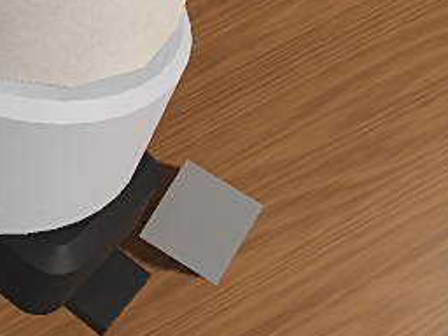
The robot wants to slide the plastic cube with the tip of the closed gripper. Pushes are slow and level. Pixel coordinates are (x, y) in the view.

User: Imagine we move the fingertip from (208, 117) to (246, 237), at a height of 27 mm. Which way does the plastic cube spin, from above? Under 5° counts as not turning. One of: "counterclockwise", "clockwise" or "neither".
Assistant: clockwise
